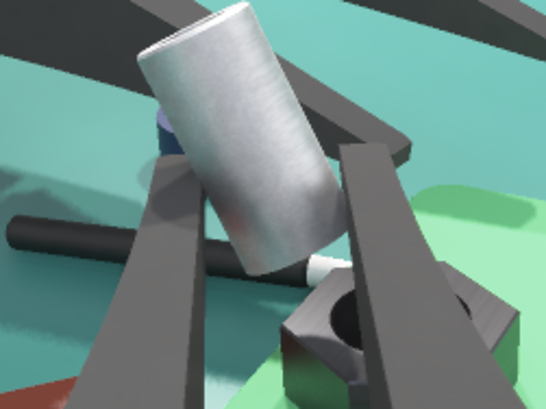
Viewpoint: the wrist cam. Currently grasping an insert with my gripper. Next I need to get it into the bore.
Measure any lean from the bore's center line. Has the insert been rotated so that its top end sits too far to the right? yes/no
no
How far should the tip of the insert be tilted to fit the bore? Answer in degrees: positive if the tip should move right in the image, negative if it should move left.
-24°
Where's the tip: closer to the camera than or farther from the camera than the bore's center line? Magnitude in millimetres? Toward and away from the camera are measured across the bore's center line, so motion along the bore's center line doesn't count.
closer, 1 mm
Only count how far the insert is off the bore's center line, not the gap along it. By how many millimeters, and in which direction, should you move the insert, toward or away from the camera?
1 mm away from the camera
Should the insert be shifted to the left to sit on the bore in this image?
No
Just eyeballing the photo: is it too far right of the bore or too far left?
It's too far left.
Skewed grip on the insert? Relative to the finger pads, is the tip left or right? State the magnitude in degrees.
right, 23 degrees
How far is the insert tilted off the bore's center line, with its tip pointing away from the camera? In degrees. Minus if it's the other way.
-15
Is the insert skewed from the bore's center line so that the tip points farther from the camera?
no
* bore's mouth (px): (400, 316)
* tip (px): (300, 244)
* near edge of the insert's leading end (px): (292, 264)
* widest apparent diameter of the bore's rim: 142 px
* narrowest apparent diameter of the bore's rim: 78 px
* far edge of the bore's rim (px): (396, 279)
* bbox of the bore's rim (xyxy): [329, 279, 471, 357]
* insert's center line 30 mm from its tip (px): (197, 41)
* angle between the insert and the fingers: 105 degrees
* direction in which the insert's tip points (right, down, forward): [0.44, 0.88, 0.18]
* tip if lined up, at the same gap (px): (399, 236)
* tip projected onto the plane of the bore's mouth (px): (304, 324)
